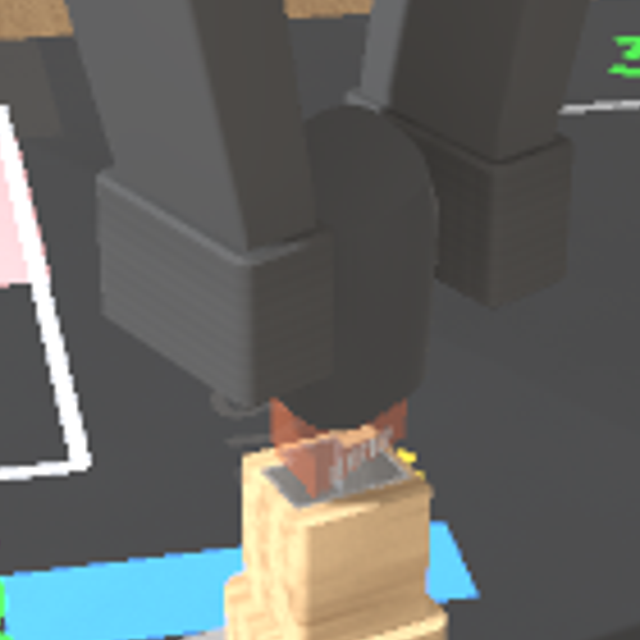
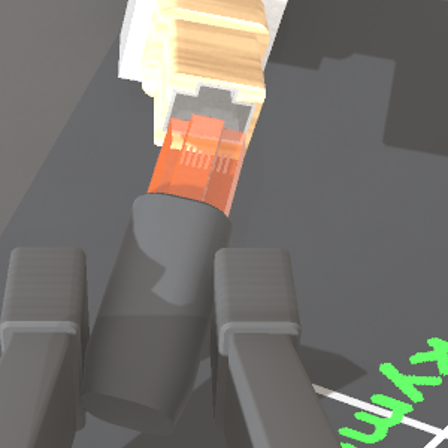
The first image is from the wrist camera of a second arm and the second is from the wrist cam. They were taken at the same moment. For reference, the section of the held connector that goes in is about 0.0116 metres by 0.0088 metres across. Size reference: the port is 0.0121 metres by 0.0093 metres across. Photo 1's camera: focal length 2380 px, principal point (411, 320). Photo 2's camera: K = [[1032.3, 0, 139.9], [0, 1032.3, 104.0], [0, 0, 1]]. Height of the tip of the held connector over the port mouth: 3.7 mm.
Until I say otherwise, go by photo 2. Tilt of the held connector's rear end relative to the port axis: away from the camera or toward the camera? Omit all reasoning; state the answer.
Away
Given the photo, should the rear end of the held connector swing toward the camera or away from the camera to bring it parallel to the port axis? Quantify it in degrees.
Toward, 19°
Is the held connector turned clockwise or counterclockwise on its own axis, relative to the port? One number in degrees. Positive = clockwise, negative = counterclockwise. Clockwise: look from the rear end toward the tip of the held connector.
-12
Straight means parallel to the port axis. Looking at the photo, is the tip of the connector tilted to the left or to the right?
To the right.
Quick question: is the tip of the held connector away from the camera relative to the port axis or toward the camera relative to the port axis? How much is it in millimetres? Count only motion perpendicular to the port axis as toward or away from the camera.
Away, 0.7 mm
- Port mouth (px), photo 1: (335, 473)
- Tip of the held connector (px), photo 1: (339, 446)
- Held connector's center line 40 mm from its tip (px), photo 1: (345, 200)
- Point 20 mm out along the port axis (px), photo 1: (337, 301)
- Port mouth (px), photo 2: (208, 117)
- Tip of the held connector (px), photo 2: (208, 135)
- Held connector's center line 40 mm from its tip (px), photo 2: (136, 380)
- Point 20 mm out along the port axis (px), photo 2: (215, 202)
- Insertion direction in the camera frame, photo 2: [0.01, -0.59, 0.81]
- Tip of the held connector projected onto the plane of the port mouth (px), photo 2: (207, 121)
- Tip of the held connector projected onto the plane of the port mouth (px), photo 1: (338, 477)
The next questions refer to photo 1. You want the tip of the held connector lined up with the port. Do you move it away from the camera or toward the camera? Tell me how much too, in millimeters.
Away, 0.7 mm
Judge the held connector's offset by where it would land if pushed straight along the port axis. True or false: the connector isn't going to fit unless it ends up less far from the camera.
False
